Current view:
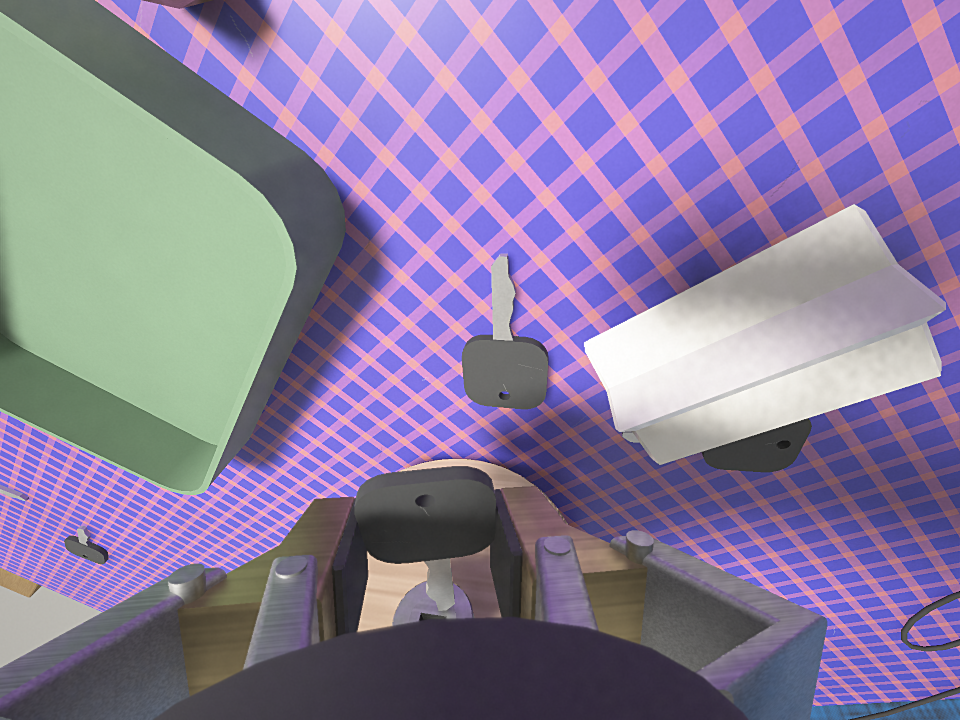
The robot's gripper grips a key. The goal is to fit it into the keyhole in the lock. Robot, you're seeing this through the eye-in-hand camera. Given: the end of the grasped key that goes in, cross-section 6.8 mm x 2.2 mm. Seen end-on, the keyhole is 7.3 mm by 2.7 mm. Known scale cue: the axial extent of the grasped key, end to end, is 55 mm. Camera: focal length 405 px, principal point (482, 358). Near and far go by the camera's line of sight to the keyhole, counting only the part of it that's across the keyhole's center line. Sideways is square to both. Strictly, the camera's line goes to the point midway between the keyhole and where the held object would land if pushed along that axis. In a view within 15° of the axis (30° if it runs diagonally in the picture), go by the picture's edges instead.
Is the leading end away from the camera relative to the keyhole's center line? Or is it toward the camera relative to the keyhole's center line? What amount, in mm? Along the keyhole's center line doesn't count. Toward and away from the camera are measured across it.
away, 1.5 mm
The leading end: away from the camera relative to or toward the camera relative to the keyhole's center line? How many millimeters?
away, 1.5 mm
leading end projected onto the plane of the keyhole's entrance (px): (443, 608)
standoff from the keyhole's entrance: 1.3 mm
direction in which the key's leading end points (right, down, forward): [0.01, 0.81, 0.58]
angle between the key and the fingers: 64.9 degrees
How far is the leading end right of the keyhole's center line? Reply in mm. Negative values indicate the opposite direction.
3.6
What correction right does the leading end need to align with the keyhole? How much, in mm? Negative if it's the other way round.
-3.6
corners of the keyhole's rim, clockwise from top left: (420, 612), (446, 616), (444, 628), (417, 623)
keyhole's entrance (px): (432, 620)
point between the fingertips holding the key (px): (429, 532)
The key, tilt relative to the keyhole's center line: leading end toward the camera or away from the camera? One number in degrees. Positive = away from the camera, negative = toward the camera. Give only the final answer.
2.0
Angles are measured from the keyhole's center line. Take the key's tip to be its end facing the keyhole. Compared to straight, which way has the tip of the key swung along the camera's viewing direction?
Away from the camera
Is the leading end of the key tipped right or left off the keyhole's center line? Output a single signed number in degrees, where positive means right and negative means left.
-3.5
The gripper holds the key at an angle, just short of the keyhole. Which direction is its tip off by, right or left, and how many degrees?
Left, 3.5 degrees
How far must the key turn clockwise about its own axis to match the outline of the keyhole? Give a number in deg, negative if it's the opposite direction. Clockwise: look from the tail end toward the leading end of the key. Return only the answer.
16.3
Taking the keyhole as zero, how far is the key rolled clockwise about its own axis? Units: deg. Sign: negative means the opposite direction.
-16.3
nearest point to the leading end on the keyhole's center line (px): (431, 618)
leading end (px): (442, 606)
